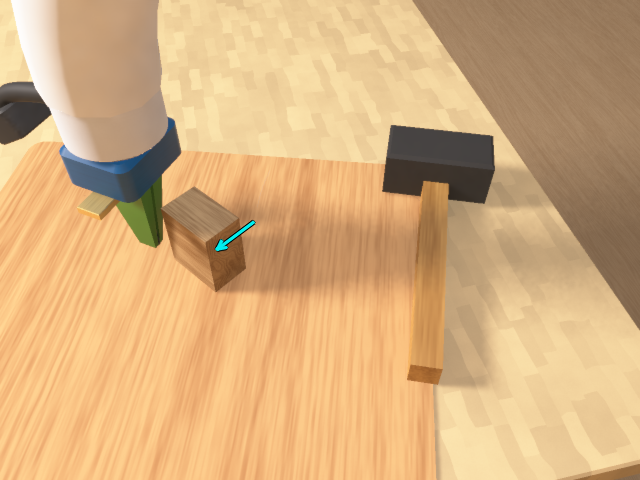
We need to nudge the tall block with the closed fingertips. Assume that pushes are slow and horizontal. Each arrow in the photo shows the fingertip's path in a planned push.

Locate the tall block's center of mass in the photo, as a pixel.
[205, 239]
